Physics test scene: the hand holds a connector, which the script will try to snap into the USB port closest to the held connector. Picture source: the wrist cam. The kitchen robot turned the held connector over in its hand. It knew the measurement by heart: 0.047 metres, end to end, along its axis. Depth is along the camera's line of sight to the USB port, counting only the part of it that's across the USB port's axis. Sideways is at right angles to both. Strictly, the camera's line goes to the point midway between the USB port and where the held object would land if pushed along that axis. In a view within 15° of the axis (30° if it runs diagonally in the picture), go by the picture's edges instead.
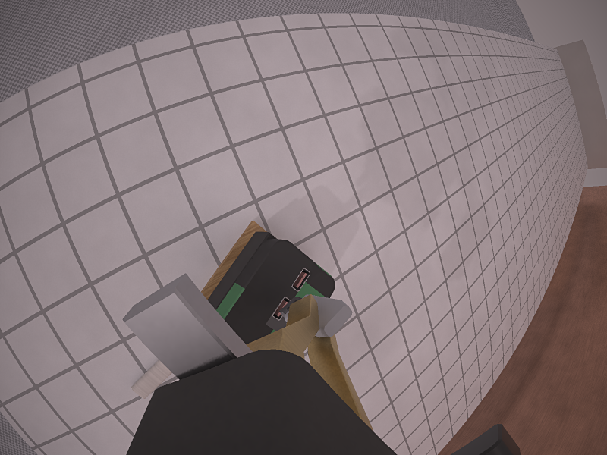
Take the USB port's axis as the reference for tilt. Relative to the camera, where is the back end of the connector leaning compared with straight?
Toward the camera

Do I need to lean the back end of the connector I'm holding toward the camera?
No.

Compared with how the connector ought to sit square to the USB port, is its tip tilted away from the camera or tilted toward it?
Away from the camera

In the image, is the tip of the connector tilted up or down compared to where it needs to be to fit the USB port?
down

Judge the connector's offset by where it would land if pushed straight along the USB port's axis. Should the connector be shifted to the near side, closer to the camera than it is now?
No

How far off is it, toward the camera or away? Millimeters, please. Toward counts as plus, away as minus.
+3.4 mm

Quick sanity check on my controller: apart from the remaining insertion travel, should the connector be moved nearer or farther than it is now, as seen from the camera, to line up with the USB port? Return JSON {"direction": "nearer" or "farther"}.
{"direction": "farther"}

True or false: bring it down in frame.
True

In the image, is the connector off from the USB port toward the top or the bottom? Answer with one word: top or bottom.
top

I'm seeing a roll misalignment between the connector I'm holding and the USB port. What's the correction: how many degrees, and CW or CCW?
16° CCW

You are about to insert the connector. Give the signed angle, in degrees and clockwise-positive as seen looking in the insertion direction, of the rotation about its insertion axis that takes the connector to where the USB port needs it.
-16°
